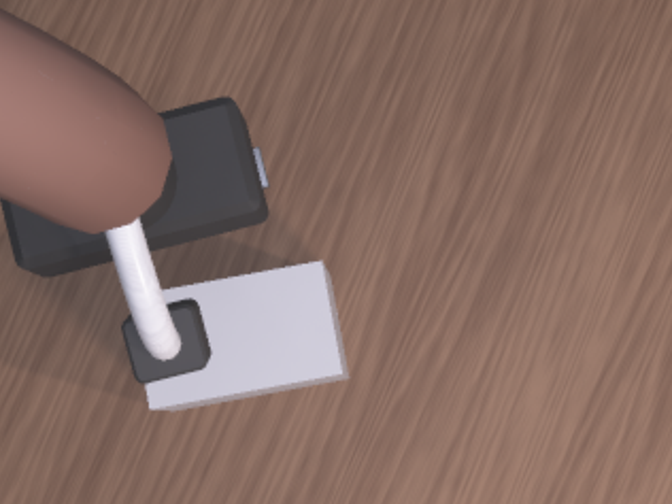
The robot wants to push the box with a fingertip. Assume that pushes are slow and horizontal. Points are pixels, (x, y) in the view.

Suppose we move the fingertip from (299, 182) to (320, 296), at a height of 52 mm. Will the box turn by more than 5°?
Yes.
